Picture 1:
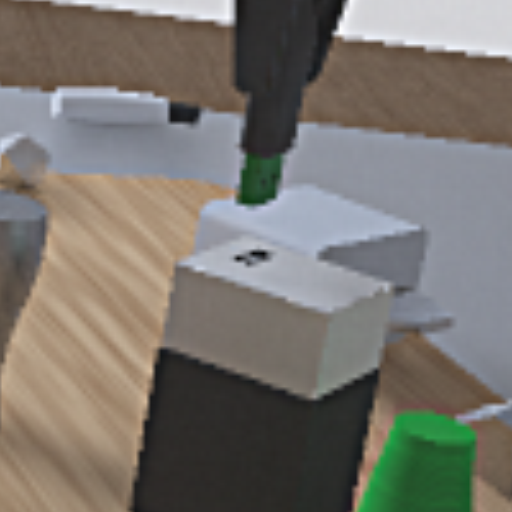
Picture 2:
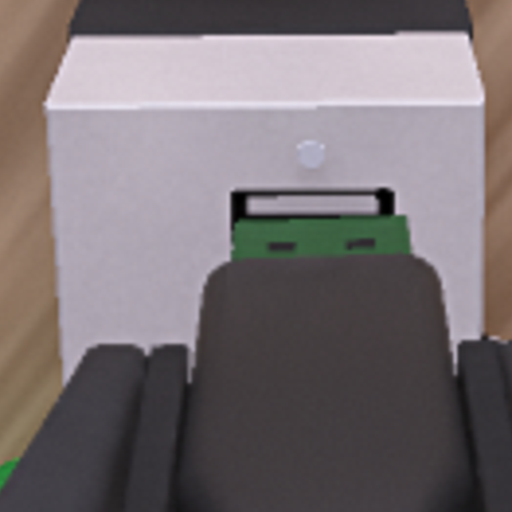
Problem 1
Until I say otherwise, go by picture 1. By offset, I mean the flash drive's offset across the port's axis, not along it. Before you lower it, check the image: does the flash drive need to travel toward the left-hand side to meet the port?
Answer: No

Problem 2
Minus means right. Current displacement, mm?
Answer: 1.7 mm

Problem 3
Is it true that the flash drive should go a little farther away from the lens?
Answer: No

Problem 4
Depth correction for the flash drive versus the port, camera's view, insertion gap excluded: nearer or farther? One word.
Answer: nearer

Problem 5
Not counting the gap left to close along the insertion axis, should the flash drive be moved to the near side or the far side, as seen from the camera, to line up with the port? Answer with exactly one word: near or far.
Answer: near
